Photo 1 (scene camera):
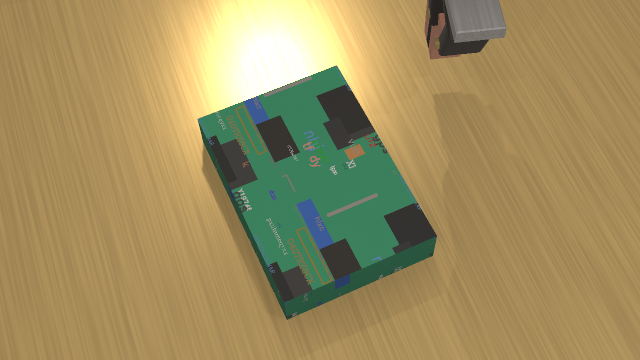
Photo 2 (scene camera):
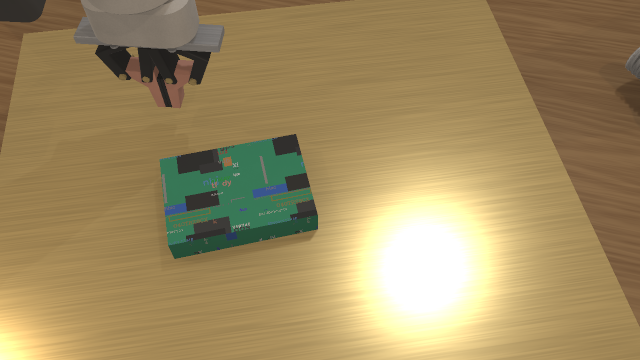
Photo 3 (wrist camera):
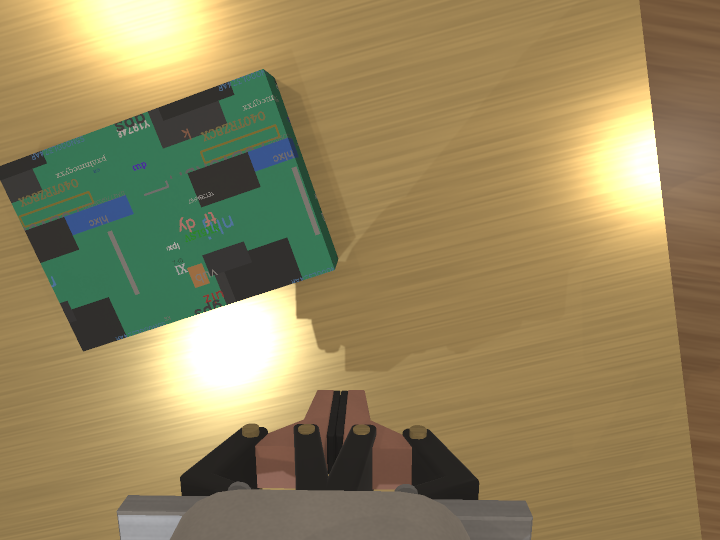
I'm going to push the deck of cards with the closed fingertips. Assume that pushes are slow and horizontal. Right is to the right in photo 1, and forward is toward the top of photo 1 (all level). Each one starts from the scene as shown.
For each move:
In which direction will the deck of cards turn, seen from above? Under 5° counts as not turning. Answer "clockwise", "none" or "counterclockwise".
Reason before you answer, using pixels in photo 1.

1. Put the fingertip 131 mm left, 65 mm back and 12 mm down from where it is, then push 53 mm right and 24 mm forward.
Center of mass: (313, 186)
Path: (121, 193) to (255, 141)
Looking along the push, its line passes 28 mm left of the center of mass.
Pushing on the left turns it clockwise.
Answer: clockwise

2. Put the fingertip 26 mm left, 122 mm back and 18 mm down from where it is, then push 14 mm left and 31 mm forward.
Center of mass: (313, 186)
Path: (388, 334) to (349, 259)
The line of the push goes through the center of mass.
That leaves almost no lever to turn it.
Answer: none
